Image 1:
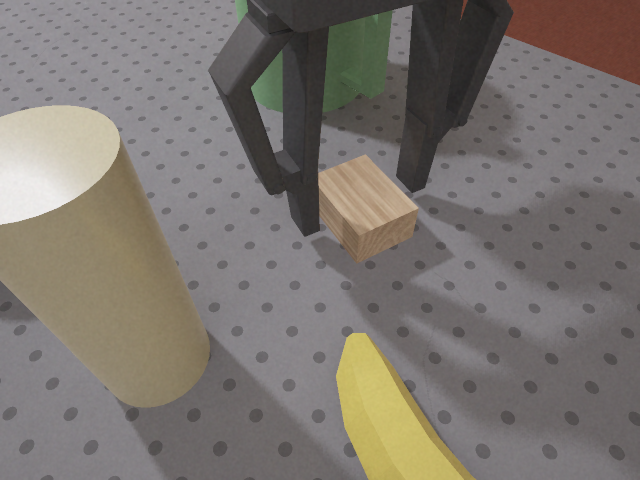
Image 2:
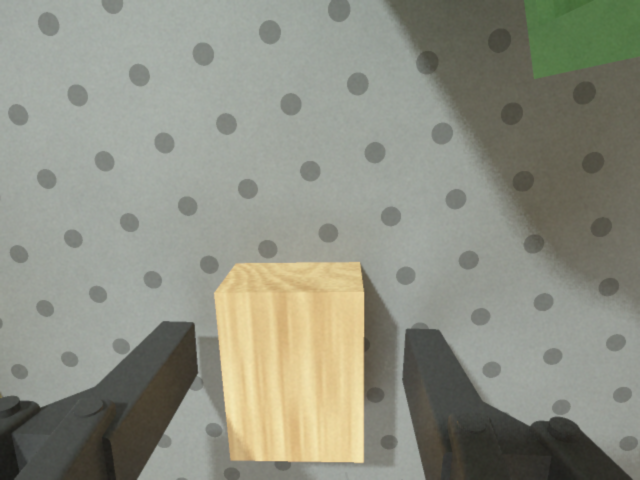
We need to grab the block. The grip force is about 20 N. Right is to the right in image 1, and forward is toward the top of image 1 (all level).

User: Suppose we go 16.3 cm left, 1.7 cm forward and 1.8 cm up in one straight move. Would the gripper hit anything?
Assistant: Yes.
